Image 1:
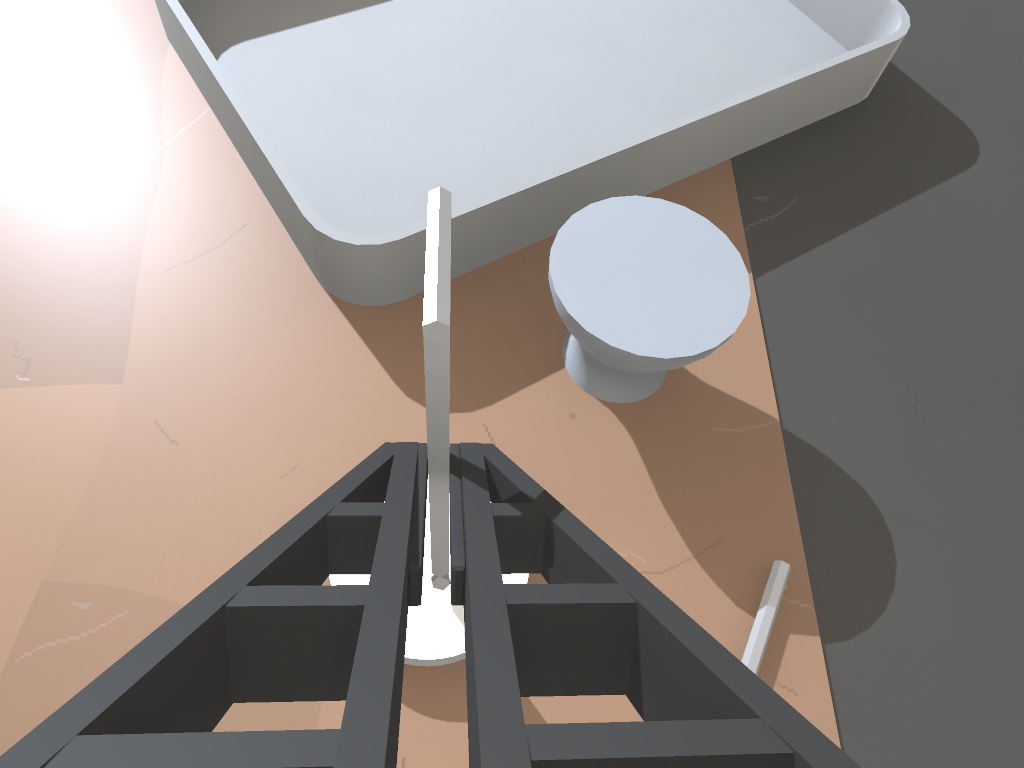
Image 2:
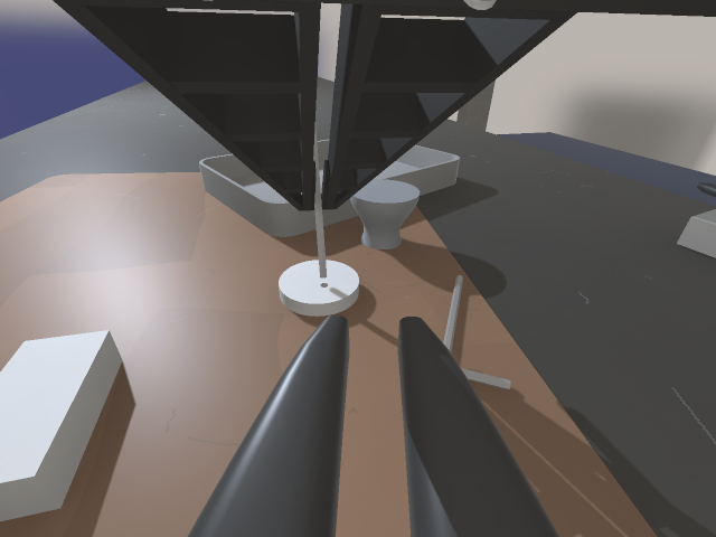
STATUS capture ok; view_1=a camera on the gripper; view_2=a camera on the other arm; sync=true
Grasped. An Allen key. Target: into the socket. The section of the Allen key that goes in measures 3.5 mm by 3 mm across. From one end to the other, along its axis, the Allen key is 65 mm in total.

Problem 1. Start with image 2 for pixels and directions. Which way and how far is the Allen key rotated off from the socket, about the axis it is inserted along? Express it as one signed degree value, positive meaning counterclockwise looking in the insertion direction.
-14.2°
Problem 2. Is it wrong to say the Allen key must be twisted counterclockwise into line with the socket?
No
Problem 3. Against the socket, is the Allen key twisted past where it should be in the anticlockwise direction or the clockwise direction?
clockwise
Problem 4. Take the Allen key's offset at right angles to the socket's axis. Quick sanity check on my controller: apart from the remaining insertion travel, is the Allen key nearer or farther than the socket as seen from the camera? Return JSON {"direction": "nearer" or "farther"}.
{"direction": "farther"}
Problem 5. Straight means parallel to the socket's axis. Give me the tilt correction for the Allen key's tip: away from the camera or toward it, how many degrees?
Away from the camera, 9.2°
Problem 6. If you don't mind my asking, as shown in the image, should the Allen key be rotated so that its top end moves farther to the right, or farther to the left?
Its top end should move 2.2° farther to the right.
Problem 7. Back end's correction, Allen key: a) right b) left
a
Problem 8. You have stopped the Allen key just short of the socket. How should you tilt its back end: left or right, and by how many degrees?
Right, 2.2°
